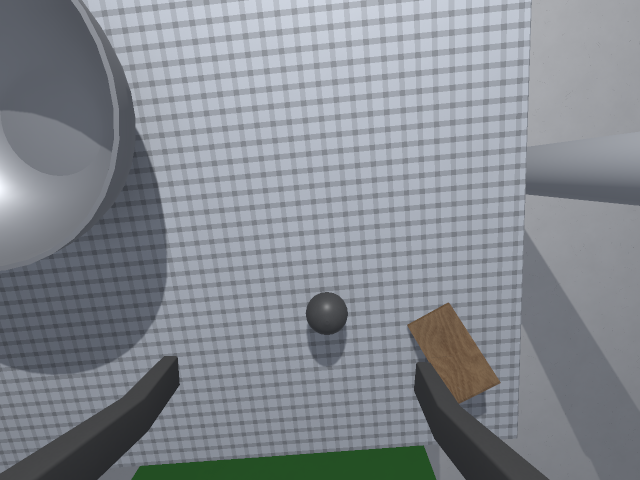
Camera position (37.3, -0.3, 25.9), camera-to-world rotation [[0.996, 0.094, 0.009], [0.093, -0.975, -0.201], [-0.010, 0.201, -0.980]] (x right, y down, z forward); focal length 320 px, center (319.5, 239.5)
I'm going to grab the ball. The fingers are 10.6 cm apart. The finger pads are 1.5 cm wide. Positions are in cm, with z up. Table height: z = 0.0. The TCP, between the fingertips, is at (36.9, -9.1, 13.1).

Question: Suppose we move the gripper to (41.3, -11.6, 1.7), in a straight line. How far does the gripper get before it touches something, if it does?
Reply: All the way
